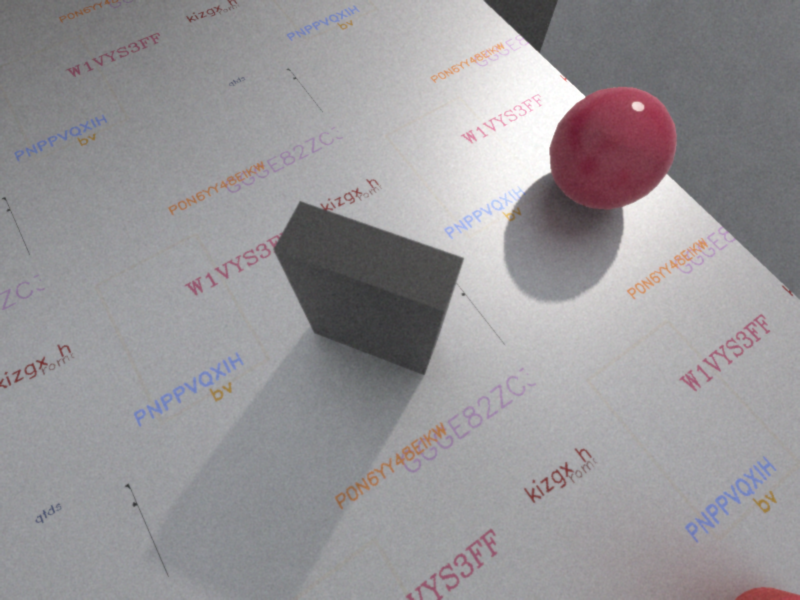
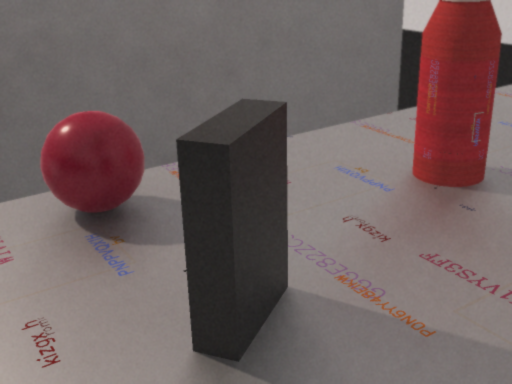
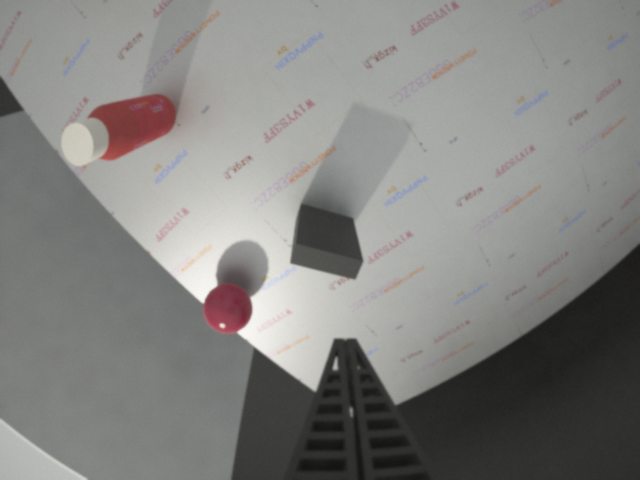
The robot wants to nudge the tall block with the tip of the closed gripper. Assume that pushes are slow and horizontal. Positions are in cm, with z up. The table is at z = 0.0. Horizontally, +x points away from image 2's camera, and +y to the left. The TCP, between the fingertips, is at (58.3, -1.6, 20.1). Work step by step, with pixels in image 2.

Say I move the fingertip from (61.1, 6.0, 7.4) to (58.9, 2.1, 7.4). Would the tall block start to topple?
Center of mass: (240, 224)
Path: (141, 121) to (242, 136)
The push is 7.4 cm up, and the edge of the base is 1.0 cm past the center of mass.
Tipping takes table friction over about 0.1, and most tables have more.
Answer: Yes
